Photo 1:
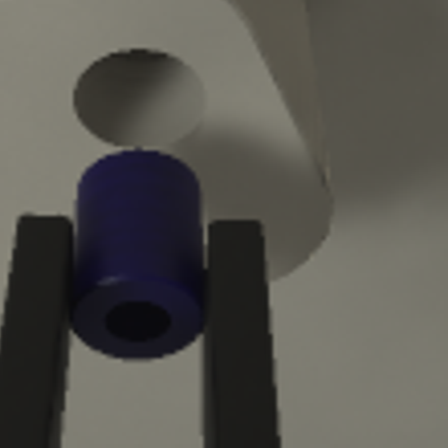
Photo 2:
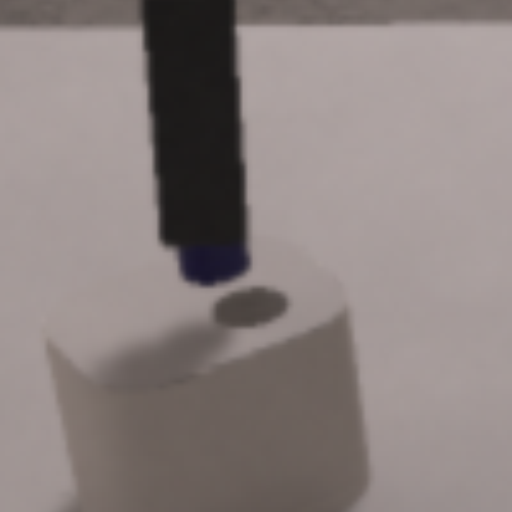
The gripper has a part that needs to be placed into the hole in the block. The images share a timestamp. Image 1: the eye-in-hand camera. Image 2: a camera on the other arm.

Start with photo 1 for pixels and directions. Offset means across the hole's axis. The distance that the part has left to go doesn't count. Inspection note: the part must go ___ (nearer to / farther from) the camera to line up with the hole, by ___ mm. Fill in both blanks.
Nearer to, 4.1 mm
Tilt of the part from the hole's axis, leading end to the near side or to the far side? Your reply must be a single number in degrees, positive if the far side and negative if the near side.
0
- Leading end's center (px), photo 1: (138, 194)
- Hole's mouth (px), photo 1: (139, 100)
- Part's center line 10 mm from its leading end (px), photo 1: (138, 278)
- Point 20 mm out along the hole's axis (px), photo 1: (133, 264)
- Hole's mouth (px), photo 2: (250, 307)
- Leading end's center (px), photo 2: (215, 267)
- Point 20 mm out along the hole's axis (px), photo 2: (231, 189)
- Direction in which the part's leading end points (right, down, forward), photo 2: [0.07, 0.87, 0.49]
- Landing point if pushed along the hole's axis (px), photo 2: (222, 312)
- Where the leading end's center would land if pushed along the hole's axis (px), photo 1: (140, 135)
